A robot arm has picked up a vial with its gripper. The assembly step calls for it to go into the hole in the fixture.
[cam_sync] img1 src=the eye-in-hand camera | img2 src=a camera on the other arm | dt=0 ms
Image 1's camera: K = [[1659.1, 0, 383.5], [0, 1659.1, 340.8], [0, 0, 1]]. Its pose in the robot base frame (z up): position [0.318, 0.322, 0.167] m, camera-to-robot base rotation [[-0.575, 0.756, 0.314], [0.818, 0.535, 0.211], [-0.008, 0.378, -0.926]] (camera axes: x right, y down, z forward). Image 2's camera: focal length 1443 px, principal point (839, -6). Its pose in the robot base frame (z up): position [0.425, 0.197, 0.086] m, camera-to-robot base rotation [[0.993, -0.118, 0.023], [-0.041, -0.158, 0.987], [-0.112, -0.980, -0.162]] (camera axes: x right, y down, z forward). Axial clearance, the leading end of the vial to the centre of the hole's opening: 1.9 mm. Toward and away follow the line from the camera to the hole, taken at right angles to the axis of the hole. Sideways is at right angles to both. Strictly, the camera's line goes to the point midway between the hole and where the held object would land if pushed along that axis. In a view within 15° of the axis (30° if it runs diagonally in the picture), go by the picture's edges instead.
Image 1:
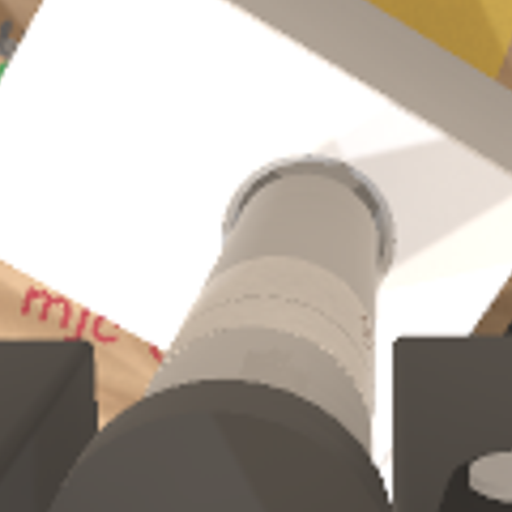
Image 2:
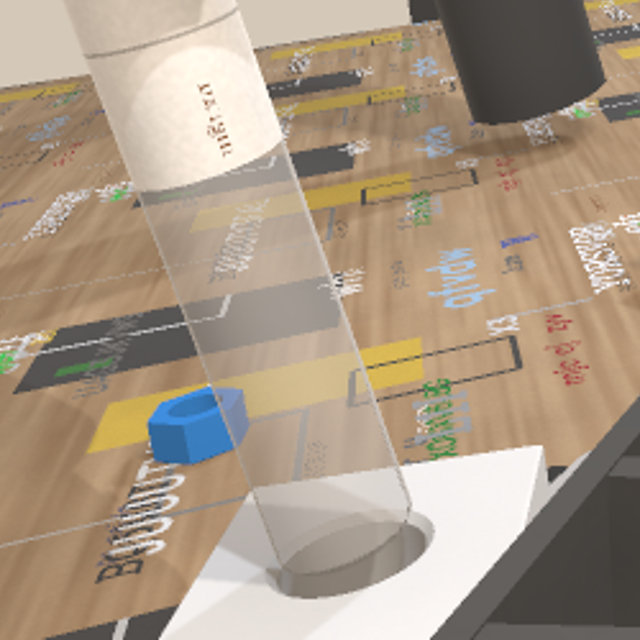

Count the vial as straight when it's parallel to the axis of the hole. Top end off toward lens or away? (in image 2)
toward
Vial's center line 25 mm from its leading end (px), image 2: (273, 334)
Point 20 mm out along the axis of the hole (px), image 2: (320, 380)
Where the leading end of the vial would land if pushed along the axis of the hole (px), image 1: (307, 238)
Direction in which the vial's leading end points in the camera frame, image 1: [0.00, -0.24, 0.97]
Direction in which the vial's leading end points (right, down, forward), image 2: [0.23, 0.94, 0.24]
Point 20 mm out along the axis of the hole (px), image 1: (297, 309)
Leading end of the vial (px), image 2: (348, 536)

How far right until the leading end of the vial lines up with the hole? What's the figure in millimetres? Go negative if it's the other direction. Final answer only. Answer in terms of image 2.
0.0
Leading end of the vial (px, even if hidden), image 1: (306, 244)

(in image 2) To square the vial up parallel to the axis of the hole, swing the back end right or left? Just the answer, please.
Right

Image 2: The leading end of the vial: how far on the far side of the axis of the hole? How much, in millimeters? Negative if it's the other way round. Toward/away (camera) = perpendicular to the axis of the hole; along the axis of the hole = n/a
-0.1

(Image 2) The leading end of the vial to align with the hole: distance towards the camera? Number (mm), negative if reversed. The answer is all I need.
-0.1
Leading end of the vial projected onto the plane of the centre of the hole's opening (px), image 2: (351, 551)
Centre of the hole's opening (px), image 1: (308, 238)
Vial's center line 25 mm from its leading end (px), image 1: (292, 296)
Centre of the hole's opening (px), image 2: (351, 551)
